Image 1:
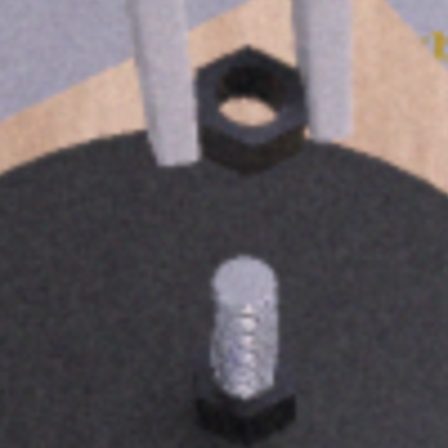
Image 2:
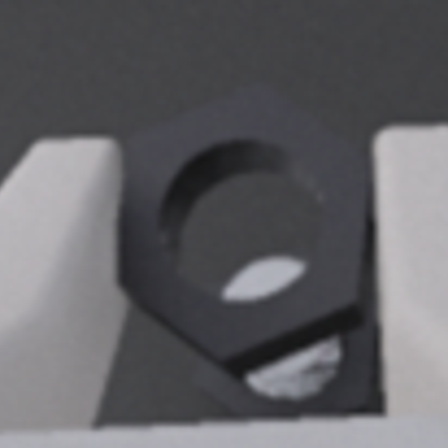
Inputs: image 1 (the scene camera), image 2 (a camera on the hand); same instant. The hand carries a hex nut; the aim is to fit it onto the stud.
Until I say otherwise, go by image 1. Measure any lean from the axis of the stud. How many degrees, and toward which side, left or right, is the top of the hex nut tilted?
5 degrees, right
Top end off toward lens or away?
toward
